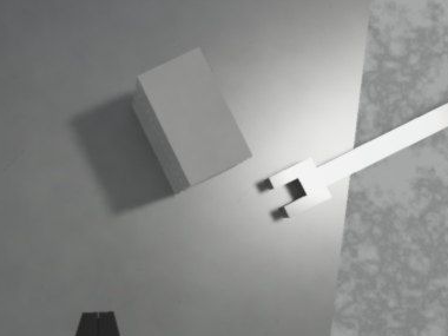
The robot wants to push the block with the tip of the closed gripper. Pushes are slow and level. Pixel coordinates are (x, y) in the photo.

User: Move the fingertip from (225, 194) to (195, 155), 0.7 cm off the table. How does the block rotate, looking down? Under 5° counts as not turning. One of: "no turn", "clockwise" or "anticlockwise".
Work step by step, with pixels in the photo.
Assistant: In the photo, it goes mostly up.
The center of mass is at (186, 128). Projected to the push's height, it's at (180, 136).
The push's line passes through the center of mass.
Pushing up, through the center of mass, slides it with almost no turn.
Answer: no turn
